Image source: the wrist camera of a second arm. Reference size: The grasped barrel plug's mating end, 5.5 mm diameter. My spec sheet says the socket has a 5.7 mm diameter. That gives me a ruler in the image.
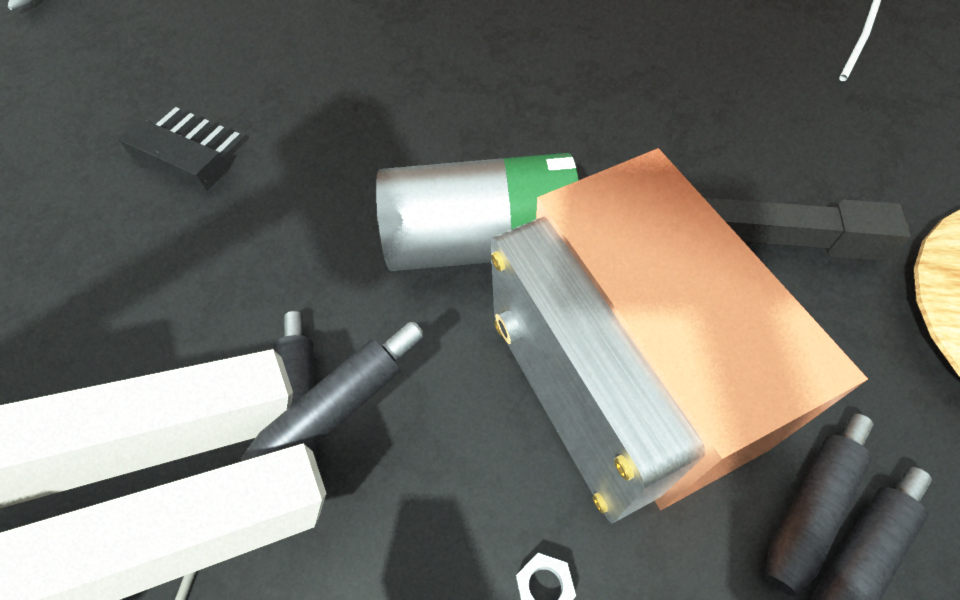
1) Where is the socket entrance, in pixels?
(503, 328)
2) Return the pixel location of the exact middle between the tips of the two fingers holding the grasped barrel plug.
(300, 434)
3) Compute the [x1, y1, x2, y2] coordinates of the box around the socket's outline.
[498, 319, 507, 338]
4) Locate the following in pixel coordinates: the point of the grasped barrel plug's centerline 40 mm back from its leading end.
(295, 432)
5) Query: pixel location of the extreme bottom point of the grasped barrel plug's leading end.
(423, 333)
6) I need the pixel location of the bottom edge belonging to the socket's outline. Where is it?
(507, 338)
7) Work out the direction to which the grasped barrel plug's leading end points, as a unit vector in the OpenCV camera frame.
[0.73, -0.63, 0.27]
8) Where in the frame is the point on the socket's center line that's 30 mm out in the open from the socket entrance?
(401, 374)
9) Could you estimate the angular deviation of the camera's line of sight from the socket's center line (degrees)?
78 deg
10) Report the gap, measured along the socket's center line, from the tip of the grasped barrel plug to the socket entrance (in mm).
21.1 mm
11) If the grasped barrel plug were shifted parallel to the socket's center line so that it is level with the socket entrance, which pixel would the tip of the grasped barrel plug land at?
(489, 296)
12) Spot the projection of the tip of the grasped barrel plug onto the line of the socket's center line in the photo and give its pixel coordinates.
(432, 360)
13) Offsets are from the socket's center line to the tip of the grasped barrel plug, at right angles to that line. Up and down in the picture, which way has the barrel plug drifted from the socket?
Up
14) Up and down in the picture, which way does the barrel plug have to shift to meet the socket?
Down
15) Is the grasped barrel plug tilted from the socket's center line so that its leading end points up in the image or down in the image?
up
